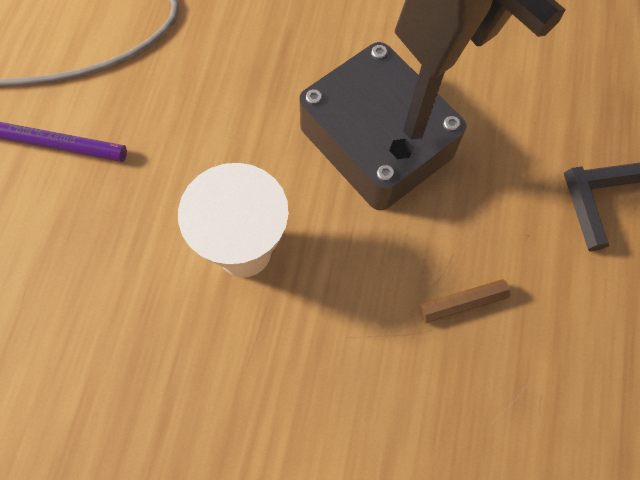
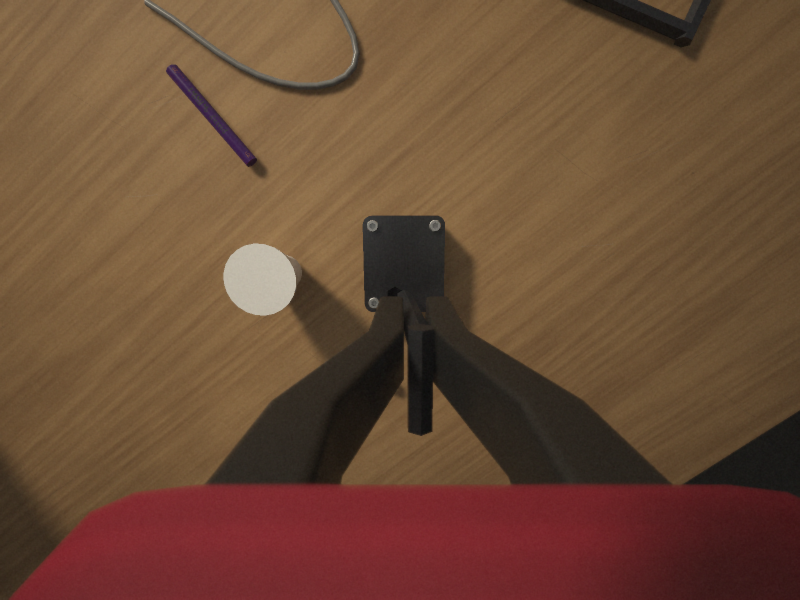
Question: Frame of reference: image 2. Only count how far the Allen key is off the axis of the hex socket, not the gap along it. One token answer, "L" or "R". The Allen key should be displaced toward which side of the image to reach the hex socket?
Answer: L
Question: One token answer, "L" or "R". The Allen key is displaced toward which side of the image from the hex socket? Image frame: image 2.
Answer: R
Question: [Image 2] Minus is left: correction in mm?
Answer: -5.0 mm
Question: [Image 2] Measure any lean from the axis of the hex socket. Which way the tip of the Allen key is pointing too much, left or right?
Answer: It points too much to the left.
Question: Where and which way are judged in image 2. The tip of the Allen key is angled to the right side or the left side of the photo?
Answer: It is angled to the left side.
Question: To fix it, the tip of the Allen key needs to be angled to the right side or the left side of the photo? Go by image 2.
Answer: It needs to be angled to the right side.
